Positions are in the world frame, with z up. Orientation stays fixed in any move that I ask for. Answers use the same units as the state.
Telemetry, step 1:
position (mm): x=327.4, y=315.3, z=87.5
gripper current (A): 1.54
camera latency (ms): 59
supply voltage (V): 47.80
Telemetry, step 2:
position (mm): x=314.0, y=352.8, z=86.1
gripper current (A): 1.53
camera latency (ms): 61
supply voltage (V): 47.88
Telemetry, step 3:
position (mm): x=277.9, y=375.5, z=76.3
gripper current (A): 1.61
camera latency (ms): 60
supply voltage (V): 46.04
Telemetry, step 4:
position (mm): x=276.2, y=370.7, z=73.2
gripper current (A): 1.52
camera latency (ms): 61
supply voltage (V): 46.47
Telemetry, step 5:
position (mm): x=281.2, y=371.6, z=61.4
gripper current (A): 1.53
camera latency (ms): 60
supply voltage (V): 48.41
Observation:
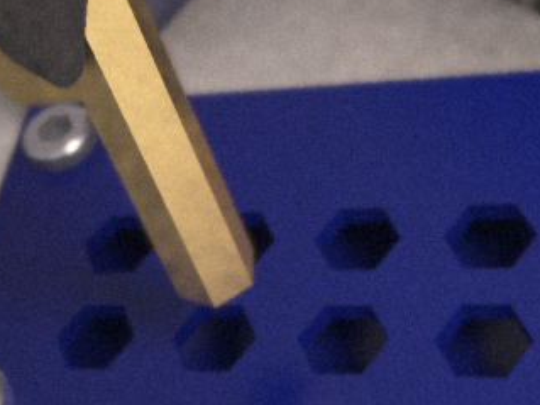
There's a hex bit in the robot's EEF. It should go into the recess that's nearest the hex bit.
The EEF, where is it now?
x=281.2, y=371.6, z=61.4
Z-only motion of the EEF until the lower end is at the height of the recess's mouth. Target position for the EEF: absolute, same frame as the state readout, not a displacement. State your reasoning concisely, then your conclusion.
Now at x=281.2, y=371.6, z=61.4
Move by x=0.0, y=0.0, z=-8.1
x: 281.2 + 0.0 = 281.2
y: 371.6 + 0.0 = 371.6
z: 61.4 - 8.1 = 53.3
Answer: x=281.2, y=371.6, z=53.3
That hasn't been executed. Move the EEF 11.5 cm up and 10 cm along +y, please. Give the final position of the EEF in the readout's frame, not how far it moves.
x=281.2, y=471.6, z=176.4
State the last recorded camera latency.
60 ms
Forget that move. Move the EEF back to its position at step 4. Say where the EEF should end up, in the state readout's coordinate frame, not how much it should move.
x=276.2, y=370.7, z=73.2
